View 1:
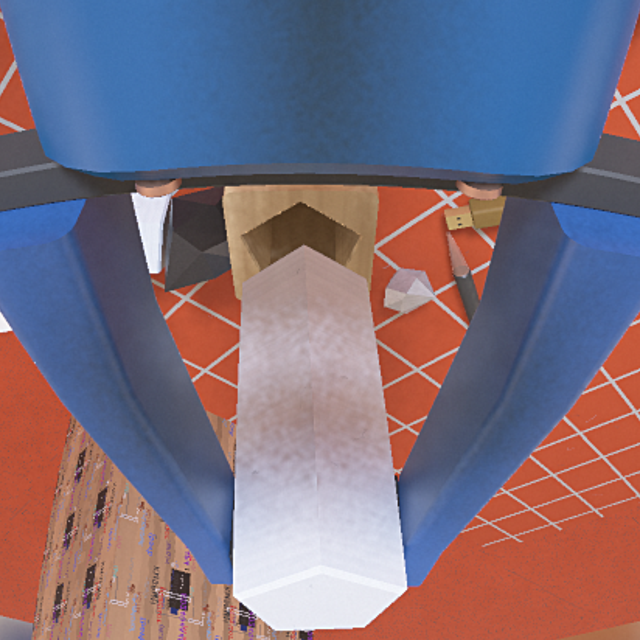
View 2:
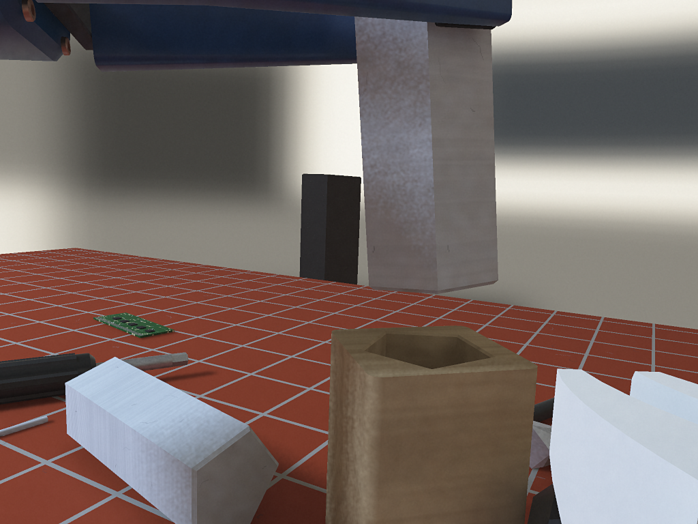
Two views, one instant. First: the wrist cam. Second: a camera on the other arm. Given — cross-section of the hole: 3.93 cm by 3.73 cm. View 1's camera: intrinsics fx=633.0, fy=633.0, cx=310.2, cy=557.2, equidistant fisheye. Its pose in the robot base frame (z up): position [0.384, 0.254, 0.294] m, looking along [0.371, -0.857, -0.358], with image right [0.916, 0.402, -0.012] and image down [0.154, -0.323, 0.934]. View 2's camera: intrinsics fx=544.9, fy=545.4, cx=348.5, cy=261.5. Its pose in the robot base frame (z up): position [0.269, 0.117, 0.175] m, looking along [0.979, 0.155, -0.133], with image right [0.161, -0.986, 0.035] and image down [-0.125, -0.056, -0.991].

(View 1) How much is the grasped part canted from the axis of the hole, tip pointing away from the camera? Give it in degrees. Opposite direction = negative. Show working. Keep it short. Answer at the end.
If it were straight, the grasped part would be seen about 45° from end-on
It's seen about 40° from end-on
Its back end leans 45 - 40 = 5° towards the camera, so its tip points away from the camera
So: 5

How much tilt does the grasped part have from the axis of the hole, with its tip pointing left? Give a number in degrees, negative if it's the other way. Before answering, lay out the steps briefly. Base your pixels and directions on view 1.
Tip at (304, 292)
50 mm back along its center line: (310, 410)
If it were straight, that would be at (301, 419)
The difference has a component of 8.7 px right
At about 3.63 px/mm, that's 8.7 / 3.63 = 2.4 mm
Its back end leans asin(2.4 / 50) = 3° that way, so its tip points left
So: 3

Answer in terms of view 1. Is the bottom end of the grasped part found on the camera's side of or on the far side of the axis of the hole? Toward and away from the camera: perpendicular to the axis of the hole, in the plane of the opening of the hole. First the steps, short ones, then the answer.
View 1: tip at (304, 292), hole at (301, 249)
View 2: tip at (431, 284), hole at (425, 347)
Let g be the gap along the axis, d the offset away from view 1's camera, and s the offset to the right in view 1
s ≈ 1.5 mm
In view 1 it looks 14.1 mm out along the axis: 0.66 g + 0.75 d = 14.1
In view 2 it looks 19.7 mm out along the axis: 0.96 g + 0.1 d + 0.26 s = 19.7
Solving: g = 20.0 mm, d = 1.2 mm
So: far side

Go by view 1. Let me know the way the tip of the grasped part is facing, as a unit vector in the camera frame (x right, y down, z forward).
[-0.04, -0.90, 0.43]

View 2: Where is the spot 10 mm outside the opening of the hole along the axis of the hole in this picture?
(427, 316)

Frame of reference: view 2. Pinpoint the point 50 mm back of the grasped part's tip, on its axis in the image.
(424, 121)

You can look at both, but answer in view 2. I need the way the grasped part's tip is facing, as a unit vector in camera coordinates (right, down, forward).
[0.06, 0.99, 0.10]

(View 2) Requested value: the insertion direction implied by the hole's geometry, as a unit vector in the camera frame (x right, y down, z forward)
[-0.04, 0.99, 0.13]

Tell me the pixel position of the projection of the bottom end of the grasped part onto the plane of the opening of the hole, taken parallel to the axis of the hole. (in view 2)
(427, 345)

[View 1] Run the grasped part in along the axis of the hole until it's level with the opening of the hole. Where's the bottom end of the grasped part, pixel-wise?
(305, 252)

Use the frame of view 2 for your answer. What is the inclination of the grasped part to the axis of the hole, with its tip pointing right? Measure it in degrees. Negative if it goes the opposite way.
5

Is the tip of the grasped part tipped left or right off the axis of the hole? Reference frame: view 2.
right
